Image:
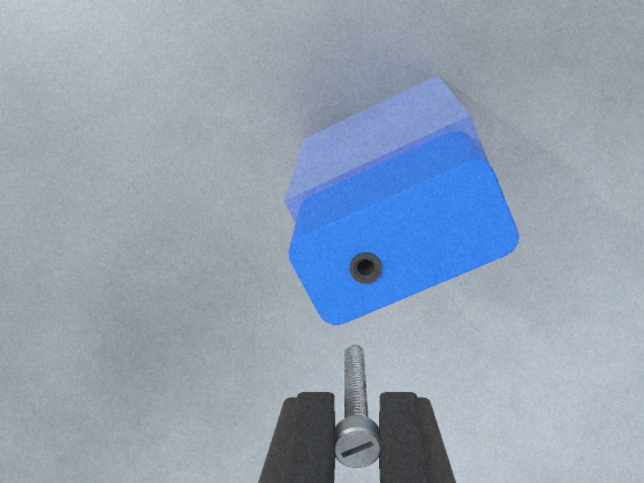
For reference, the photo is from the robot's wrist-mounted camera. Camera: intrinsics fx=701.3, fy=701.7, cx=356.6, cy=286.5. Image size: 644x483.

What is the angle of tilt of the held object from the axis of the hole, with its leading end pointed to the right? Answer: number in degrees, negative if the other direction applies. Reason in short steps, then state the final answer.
Leading end at [354, 352]
30 mm back along its center line: [356, 423]
If it were straight, that would be at [353, 425]
The difference has a component of 3.0 px to the right
At about 4.92 px/mm, that's 3.0 / 4.92 = 0.6 mm
Its rear end leans asin(0.6 / 30) = 1° that way, so its leading end points to the left
Answer: -1
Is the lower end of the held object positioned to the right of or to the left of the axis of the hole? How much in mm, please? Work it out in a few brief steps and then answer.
Leading end at [354, 352], hole at [365, 268]
Gap along the axis ≈ 53.0 mm
Pushed straight in, it lands at [354, 269]
Its miss has a component of 11.1 px to the left
Scale that way ≈ 3.21 px/mm
Offset = 11.1 / 3.21 = 3.5 mm
Answer: left, 3.5 mm
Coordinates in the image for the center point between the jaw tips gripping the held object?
[357, 425]
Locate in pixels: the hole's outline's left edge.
[357, 269]
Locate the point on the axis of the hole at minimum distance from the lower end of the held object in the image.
[368, 352]
